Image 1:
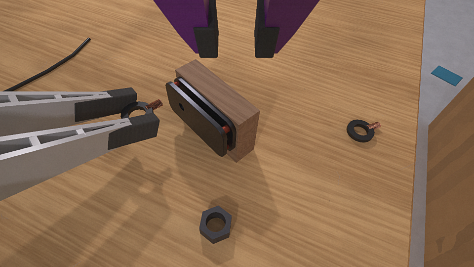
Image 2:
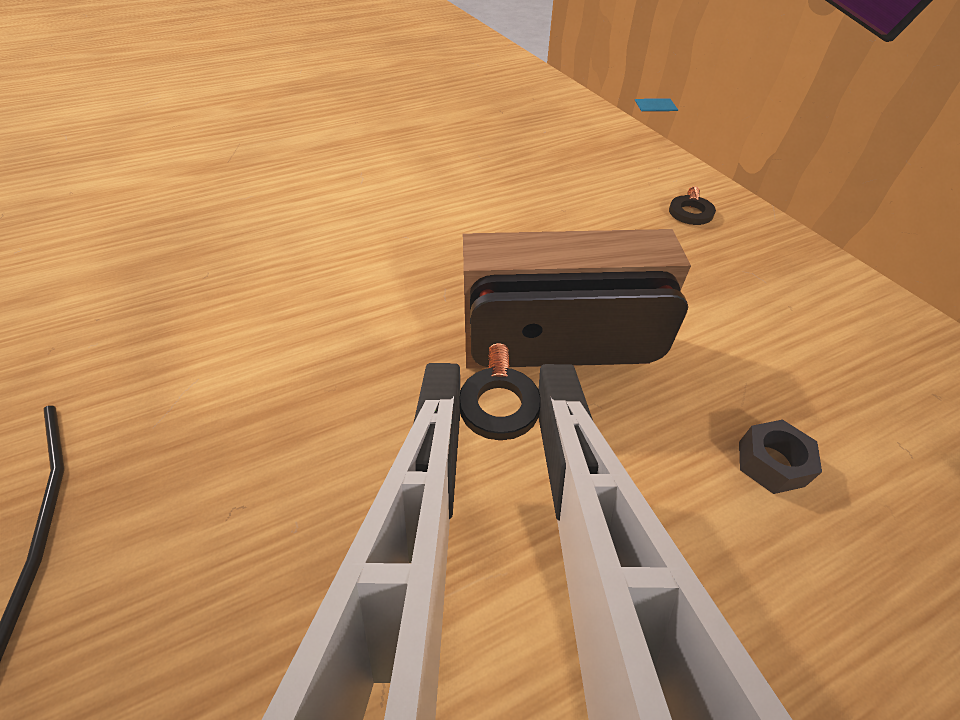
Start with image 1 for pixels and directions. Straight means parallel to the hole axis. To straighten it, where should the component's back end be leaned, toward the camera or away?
It should be leaned toward the camera.
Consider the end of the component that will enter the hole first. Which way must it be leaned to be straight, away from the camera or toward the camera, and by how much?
Away from the camera, 2°
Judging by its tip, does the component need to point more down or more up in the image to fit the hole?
up
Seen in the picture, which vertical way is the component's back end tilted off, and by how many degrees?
Up, 2°
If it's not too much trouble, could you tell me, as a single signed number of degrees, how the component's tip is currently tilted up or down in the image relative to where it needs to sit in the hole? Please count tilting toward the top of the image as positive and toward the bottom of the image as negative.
-2°
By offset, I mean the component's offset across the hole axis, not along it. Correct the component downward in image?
Yes
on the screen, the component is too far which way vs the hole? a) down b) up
b
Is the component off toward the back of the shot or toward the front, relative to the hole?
Toward the back
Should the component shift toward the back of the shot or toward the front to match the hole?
Toward the front
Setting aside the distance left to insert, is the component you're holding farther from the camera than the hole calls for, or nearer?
Farther
